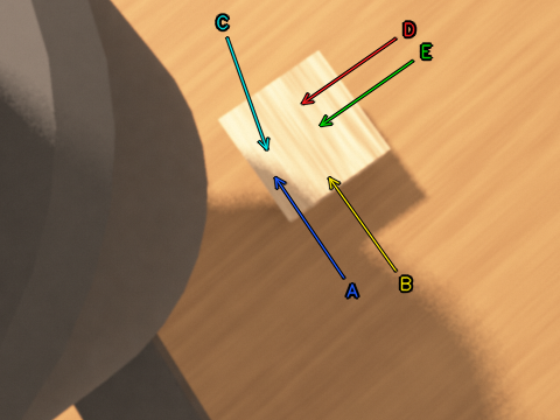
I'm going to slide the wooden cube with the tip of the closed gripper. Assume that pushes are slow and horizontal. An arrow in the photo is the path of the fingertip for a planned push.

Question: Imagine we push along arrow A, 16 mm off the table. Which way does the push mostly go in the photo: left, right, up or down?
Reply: up

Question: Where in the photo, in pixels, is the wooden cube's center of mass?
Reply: (303, 142)

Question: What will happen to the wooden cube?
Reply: It slides, and turns clockwise by about 40° (seen from above).
